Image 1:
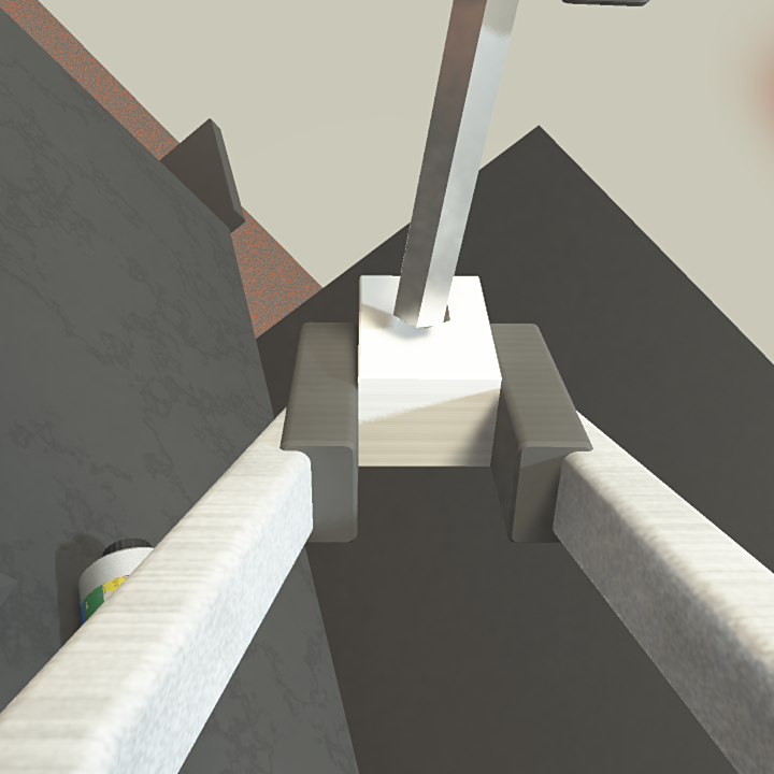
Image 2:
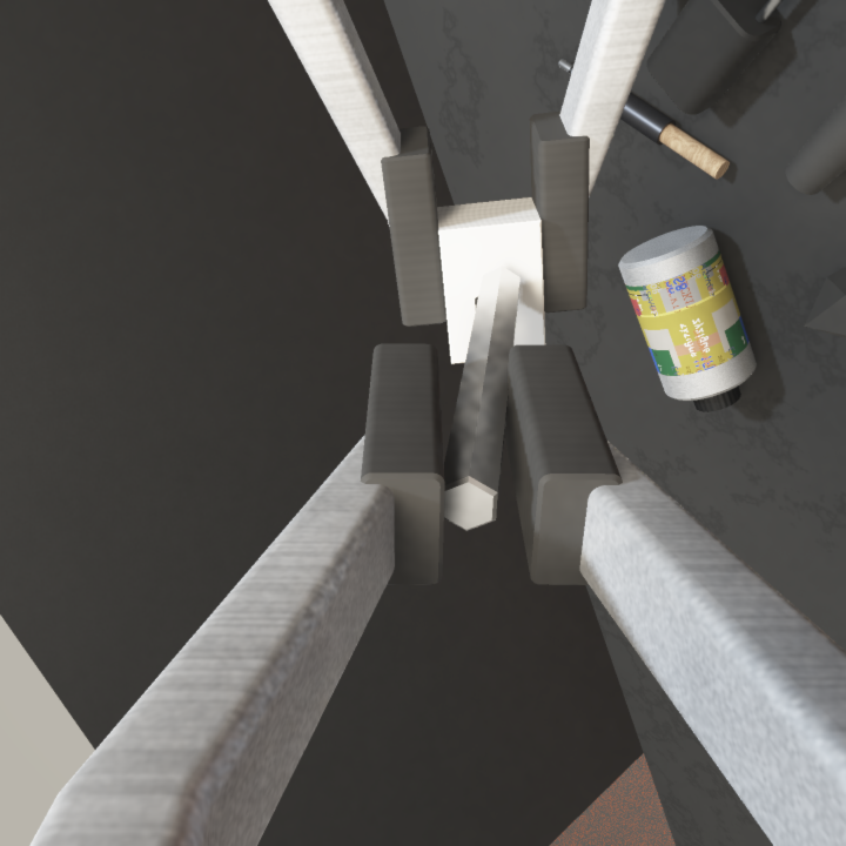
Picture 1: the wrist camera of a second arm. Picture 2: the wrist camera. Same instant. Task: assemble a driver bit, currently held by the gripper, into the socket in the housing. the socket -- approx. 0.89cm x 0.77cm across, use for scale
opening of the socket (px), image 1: [423, 312]
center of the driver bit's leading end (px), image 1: [417, 315]
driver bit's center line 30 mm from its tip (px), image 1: [463, 102]
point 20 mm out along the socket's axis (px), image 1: [430, 184]
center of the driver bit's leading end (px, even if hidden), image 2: [501, 285]
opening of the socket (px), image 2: [494, 307]
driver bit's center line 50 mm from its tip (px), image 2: [481, 415]
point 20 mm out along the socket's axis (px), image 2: [503, 350]
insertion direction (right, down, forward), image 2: [-0.01, -0.50, 0.87]
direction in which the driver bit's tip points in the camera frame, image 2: [0.13, -0.50, 0.86]
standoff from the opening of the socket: 2.9 mm
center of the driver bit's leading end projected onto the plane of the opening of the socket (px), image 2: [499, 279]
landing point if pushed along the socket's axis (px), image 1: [417, 332]

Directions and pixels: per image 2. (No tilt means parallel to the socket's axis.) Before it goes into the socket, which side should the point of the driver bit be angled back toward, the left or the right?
It should be angled back toward the left.

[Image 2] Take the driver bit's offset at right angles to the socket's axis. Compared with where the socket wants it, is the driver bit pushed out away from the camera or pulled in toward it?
Pulled in

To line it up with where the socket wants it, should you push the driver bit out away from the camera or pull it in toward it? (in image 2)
Push out

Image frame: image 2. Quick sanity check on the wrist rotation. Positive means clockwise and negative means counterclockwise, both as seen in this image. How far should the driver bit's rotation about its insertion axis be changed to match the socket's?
-7°

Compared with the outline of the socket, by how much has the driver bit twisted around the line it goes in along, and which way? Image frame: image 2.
Clockwise, 7°.
